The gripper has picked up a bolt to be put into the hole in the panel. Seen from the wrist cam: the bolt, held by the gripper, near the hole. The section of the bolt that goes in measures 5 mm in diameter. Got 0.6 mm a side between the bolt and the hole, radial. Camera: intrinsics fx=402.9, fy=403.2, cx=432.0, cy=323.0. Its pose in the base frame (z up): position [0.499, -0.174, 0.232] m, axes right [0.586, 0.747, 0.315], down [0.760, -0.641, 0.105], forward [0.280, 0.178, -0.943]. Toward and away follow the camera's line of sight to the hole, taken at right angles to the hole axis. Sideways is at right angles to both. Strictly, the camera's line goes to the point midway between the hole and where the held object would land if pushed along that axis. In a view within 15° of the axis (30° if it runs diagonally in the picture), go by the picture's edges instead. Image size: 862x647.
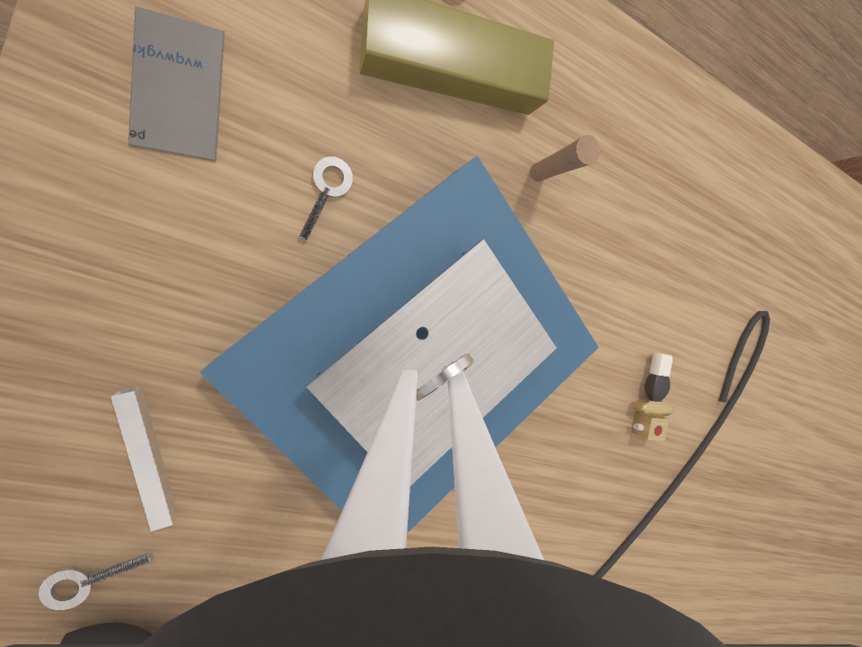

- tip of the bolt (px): (467, 359)
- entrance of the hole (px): (422, 333)
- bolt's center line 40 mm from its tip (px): (441, 379)
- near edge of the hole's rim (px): (417, 331)
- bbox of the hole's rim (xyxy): [416, 327, 428, 339]
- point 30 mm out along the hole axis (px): (443, 342)
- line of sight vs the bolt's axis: 13.2°
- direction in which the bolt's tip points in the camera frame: [0.27, -0.05, 0.96]
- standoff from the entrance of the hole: 51.1 mm
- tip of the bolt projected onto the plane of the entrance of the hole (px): (426, 340)
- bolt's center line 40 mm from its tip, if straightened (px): (522, 386)

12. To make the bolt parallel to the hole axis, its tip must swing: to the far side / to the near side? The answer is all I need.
near side

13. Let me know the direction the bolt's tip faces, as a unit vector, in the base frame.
[0.39, 0.40, -0.83]

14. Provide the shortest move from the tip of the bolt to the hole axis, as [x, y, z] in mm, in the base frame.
[-3.9, 0.5, 0.0]

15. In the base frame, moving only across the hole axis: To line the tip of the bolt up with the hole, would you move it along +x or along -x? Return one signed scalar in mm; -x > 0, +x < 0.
3.9

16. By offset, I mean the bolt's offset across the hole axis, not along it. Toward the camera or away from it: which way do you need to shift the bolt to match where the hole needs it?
Toward

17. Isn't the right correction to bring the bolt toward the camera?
Yes

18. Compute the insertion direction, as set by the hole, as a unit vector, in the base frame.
[0.00, 0.00, -1.00]
